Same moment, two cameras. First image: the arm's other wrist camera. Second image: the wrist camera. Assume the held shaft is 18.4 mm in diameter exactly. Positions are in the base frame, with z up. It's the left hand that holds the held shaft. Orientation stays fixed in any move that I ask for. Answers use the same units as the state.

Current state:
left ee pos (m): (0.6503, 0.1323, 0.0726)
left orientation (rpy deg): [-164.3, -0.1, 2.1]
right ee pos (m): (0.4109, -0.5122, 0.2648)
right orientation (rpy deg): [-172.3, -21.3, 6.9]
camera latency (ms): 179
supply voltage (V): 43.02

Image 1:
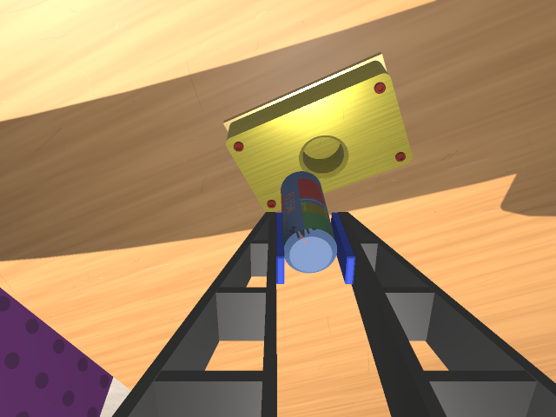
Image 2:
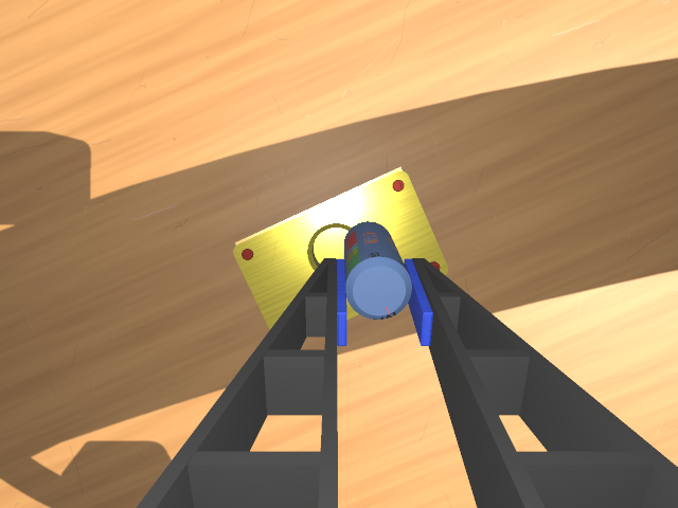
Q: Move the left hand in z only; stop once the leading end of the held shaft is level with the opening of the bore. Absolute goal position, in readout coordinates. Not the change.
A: (0.6503, 0.1323, 0.0536)
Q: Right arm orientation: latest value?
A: [-172.3, -21.3, 6.9]
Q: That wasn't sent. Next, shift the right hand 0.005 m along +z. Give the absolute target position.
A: (0.4109, -0.5122, 0.2698)
